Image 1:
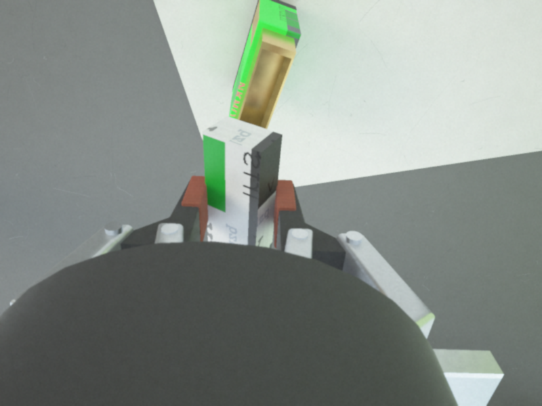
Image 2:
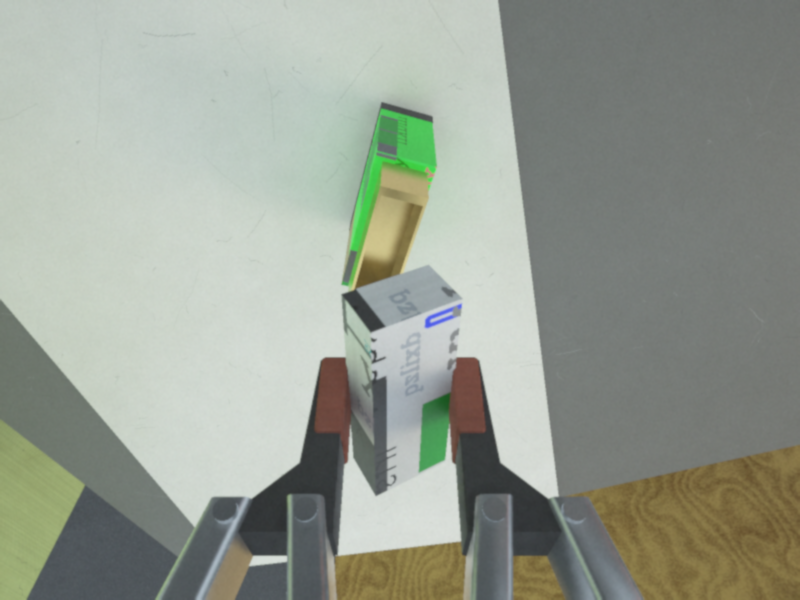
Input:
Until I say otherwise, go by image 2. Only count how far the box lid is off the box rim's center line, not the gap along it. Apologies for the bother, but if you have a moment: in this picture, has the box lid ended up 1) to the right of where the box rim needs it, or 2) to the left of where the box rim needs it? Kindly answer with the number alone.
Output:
1
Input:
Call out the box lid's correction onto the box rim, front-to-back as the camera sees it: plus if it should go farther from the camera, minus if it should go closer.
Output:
+8 mm
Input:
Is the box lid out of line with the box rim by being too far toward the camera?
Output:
Yes
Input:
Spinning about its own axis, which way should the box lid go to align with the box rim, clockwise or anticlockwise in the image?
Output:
It should go clockwise.
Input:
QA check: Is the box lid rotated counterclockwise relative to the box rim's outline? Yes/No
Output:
Yes
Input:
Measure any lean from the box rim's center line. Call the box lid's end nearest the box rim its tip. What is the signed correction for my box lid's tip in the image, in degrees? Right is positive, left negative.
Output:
30.1°
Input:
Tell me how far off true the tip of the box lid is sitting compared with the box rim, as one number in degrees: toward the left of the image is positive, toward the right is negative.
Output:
30.1°
